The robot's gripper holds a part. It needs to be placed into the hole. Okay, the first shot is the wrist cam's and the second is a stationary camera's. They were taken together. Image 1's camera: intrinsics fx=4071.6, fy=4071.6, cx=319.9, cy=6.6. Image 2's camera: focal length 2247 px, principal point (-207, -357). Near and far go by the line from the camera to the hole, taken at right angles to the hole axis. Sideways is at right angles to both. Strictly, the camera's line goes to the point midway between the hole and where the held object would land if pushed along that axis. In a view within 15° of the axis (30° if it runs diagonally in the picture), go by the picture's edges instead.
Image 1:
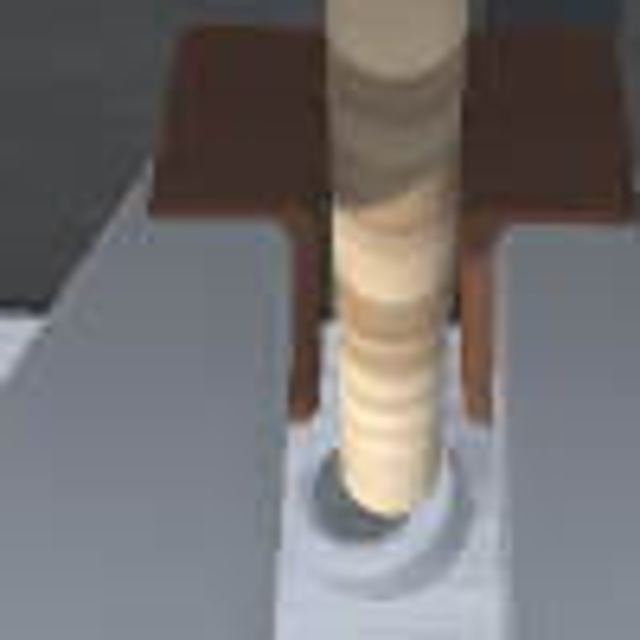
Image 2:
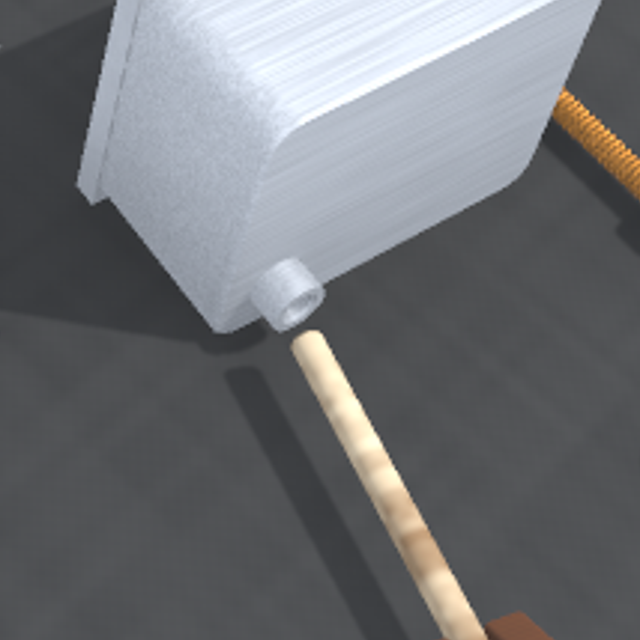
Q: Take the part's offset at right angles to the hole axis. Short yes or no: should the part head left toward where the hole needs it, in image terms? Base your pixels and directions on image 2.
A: No
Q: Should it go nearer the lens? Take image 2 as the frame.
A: No
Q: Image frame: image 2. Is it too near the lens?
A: Yes
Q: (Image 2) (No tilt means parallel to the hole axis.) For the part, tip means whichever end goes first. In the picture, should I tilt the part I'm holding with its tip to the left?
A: Yes
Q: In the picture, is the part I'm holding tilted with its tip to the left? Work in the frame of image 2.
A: No
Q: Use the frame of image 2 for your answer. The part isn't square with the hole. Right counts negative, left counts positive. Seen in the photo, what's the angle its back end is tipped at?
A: 11°
